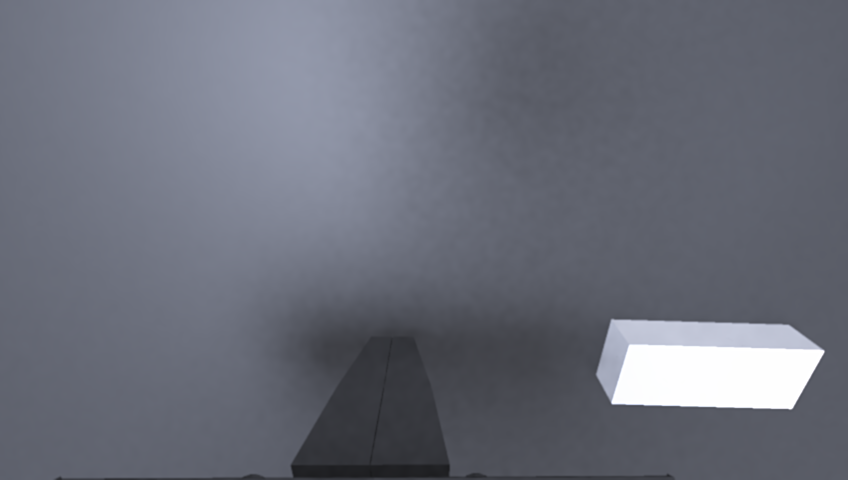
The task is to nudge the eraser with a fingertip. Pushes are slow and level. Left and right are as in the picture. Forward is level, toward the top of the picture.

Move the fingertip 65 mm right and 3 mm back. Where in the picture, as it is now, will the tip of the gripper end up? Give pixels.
(623, 352)

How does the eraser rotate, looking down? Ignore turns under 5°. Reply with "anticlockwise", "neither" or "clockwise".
neither
